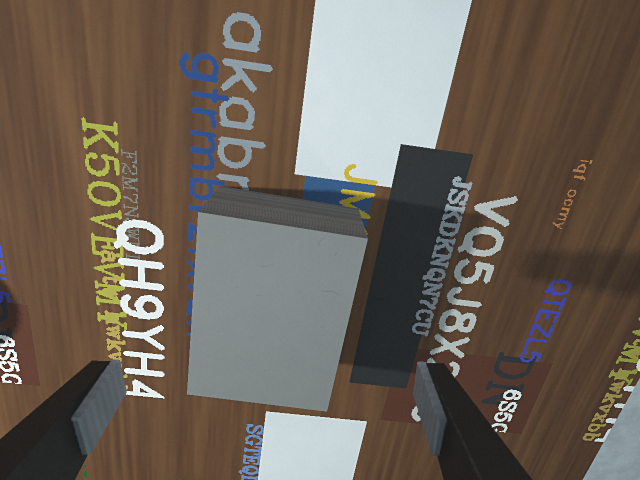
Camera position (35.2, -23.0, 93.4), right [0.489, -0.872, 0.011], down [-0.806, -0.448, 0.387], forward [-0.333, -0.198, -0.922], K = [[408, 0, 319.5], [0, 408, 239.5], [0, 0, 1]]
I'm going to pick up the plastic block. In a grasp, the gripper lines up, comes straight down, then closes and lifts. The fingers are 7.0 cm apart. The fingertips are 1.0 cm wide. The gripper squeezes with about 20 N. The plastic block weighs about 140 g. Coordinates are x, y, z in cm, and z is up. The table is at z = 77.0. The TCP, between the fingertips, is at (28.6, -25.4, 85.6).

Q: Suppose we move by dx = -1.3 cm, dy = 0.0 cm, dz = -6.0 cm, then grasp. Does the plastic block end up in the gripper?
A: Yes
